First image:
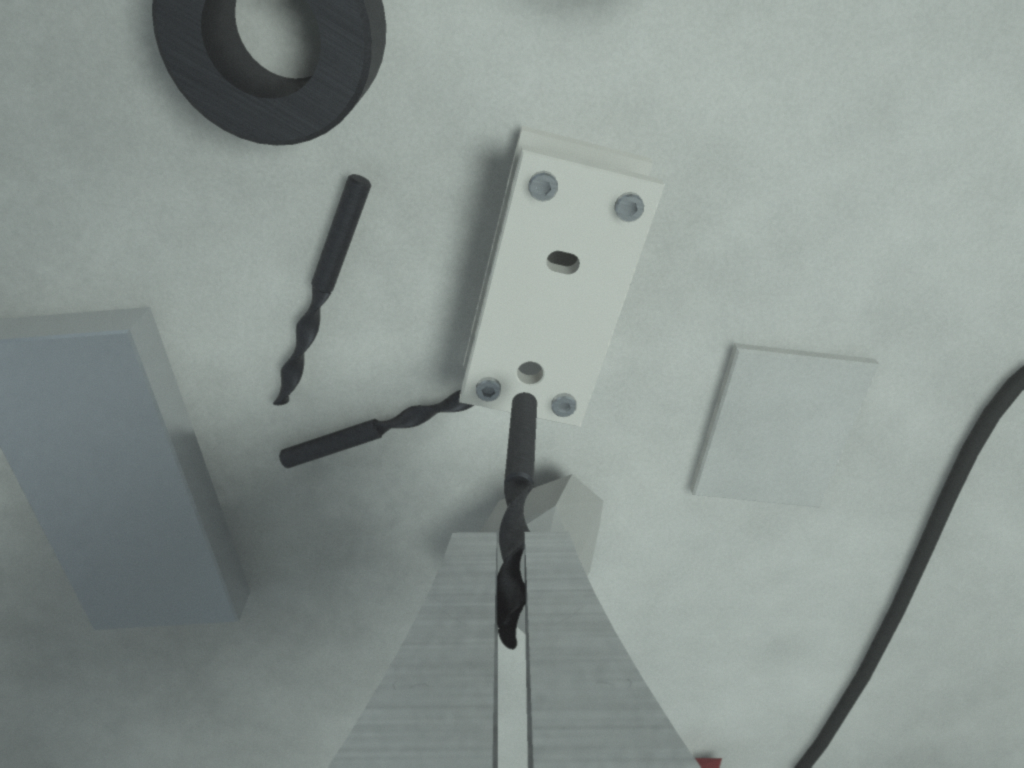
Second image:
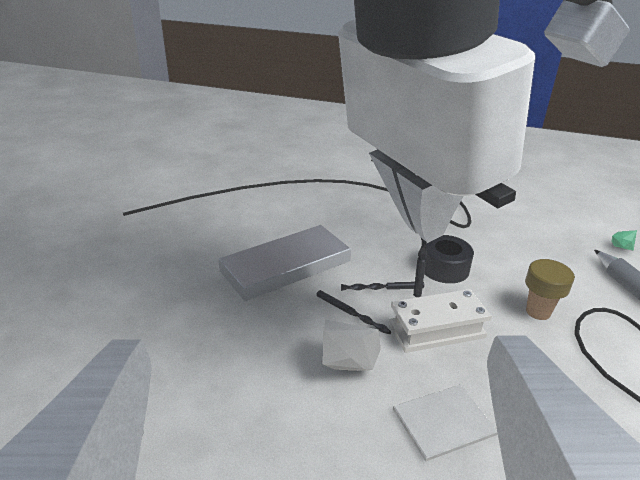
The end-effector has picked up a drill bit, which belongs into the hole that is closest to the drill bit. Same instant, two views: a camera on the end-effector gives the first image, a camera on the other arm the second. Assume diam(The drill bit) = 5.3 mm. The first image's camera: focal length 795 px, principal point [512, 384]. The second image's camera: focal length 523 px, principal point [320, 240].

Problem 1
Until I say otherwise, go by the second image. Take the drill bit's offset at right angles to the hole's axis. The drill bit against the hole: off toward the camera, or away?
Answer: away
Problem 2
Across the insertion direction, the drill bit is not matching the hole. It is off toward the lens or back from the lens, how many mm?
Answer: Back from the lens, 1.3 mm.
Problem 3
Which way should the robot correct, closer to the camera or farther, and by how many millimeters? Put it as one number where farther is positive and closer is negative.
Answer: -1.3 mm
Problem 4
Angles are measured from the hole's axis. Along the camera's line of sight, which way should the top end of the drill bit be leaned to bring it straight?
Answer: Toward the camera
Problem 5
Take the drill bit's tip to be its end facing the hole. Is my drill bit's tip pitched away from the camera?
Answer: No.
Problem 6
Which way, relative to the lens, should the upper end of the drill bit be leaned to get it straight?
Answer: Toward the lens
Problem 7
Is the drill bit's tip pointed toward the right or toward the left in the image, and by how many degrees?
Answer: Toward the right, 2°
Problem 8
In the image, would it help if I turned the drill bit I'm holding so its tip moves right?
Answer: No
